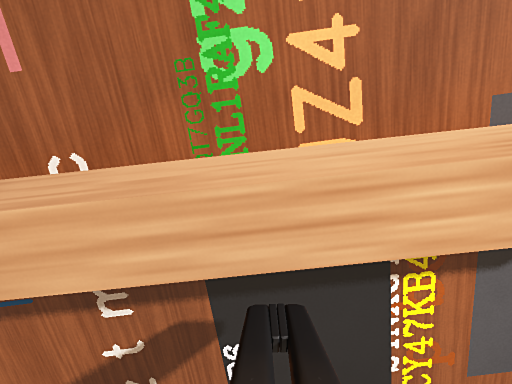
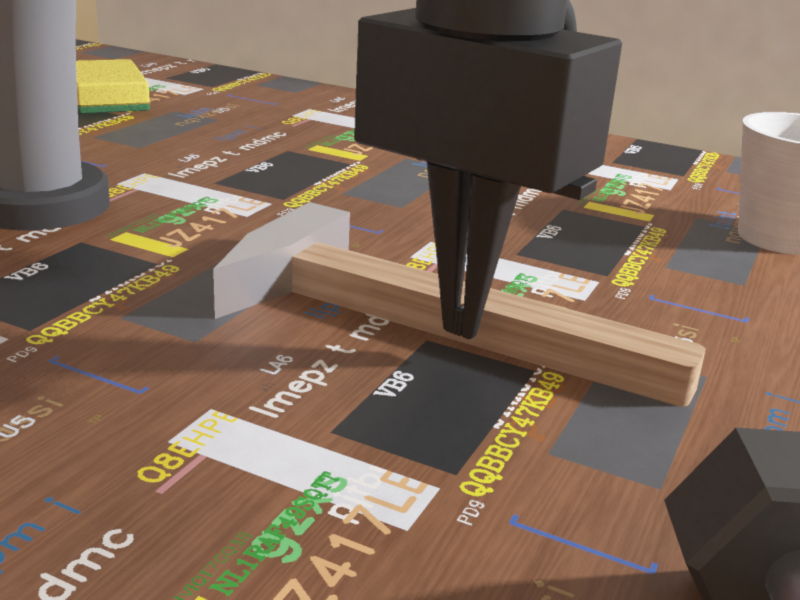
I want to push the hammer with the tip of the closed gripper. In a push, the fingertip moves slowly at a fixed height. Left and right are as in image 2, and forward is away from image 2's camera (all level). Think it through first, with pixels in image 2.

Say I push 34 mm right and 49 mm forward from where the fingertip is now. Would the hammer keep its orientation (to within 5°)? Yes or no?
Center of mass: (308, 259)
Path: (459, 333) to (516, 294)
Looking along the push, its line passes 116 mm right of the center of mass.
Pushing on the right turns it counterclockwise.
Answer: No
